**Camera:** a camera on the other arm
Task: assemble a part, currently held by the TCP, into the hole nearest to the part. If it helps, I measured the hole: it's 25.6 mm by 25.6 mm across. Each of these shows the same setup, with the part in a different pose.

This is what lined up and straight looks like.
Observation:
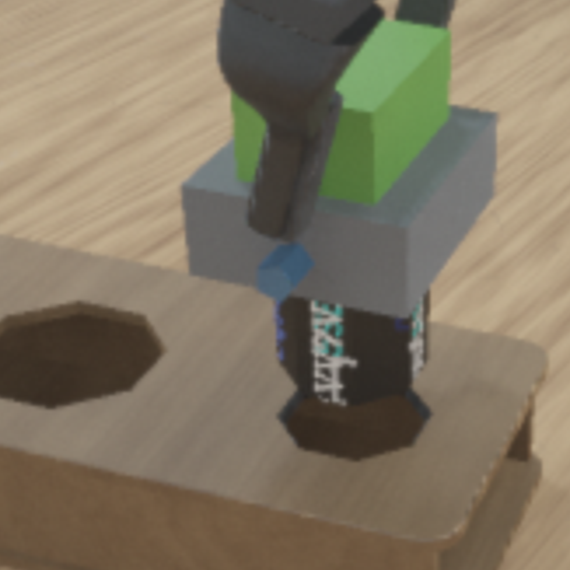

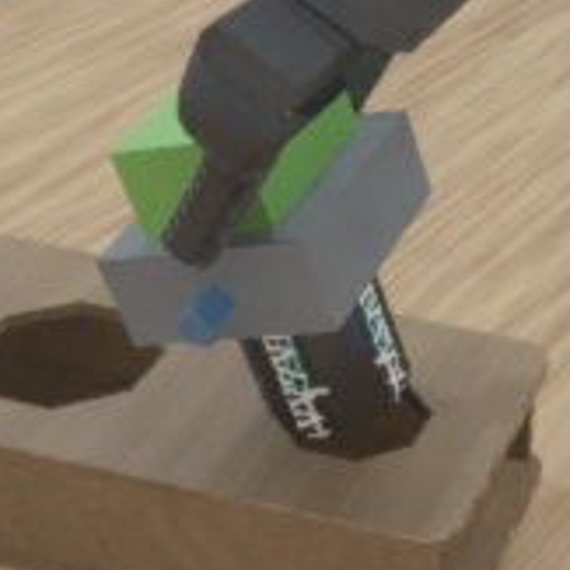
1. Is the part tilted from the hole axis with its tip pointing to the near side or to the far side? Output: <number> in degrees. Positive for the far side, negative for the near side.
-4

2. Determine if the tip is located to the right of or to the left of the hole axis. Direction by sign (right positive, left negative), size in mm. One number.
-2

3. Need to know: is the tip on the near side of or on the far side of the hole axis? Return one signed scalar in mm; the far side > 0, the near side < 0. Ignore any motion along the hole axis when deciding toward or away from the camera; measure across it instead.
-5

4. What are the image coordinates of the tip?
(341, 395)

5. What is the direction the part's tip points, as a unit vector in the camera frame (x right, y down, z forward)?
[0.24, 0.80, 0.56]

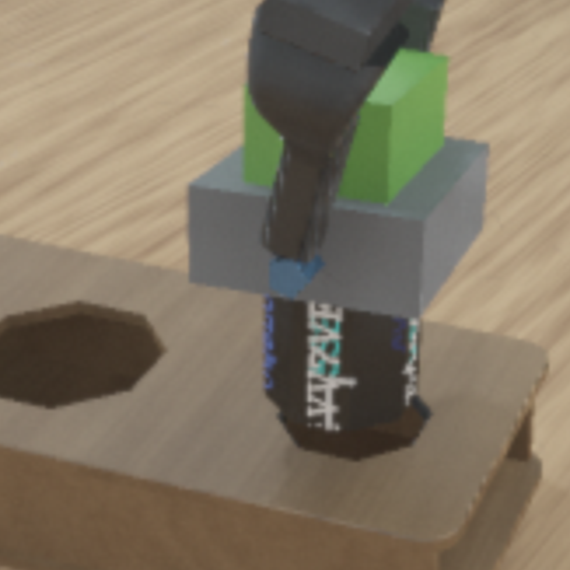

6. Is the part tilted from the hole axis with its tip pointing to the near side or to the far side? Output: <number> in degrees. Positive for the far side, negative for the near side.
-9

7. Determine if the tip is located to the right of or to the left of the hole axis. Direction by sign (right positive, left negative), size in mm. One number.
-2

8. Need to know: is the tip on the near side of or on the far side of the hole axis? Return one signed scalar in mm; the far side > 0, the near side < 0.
-9

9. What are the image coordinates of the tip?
(341, 398)

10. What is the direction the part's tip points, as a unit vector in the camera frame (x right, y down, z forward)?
[-0.10, 0.88, 0.46]

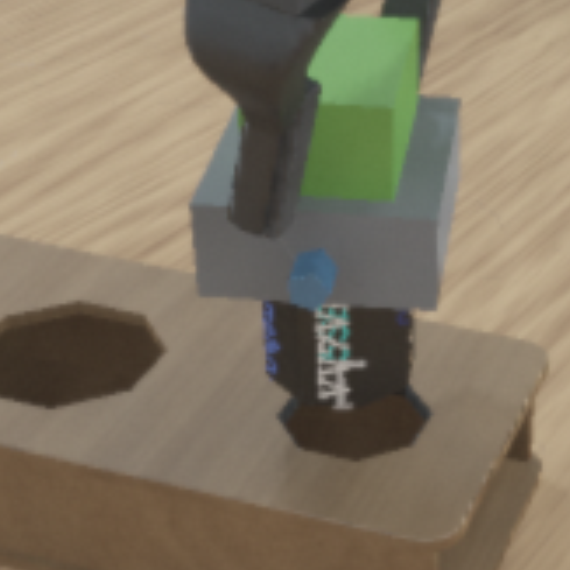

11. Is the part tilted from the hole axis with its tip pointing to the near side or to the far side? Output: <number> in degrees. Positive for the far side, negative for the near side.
0

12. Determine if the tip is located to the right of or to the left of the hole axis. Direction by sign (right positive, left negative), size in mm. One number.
-2

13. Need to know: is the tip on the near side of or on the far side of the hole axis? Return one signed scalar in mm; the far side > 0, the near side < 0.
-3

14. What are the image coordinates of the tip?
(342, 368)

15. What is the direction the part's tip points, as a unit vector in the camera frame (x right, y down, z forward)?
[-0.06, 0.80, 0.59]

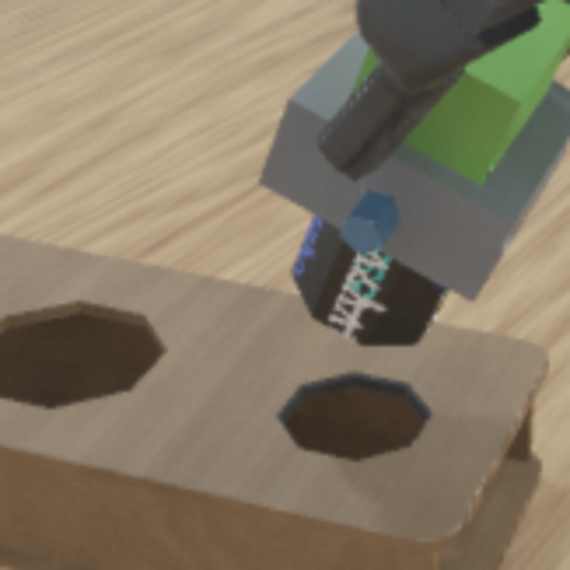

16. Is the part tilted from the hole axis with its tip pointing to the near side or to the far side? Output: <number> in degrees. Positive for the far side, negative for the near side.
10

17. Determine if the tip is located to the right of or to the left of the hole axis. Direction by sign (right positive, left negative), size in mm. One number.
2

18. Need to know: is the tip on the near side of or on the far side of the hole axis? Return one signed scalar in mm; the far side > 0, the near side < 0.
-1

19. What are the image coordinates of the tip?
(363, 297)

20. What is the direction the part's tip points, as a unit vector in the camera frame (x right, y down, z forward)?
[-0.41, 0.66, 0.63]

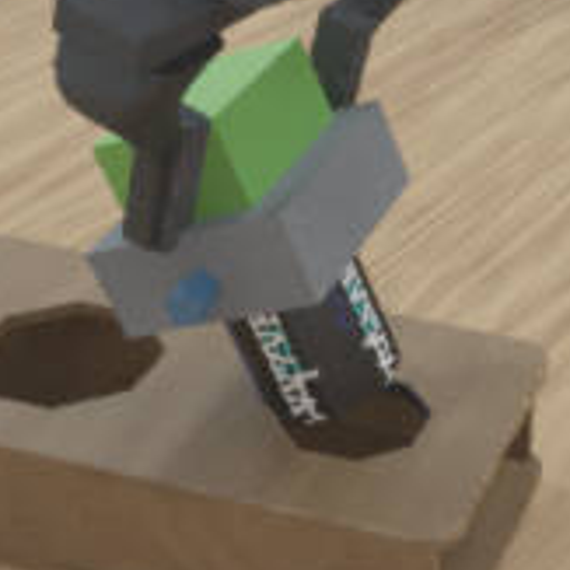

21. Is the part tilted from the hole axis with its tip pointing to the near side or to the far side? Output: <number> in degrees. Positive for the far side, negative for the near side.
-8

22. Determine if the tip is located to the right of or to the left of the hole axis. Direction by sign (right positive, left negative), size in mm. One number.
-4

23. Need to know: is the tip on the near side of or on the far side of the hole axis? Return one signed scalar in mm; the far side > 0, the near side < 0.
2

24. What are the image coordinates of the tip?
(334, 384)

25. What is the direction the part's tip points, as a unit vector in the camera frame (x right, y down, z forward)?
[0.31, 0.81, 0.50]
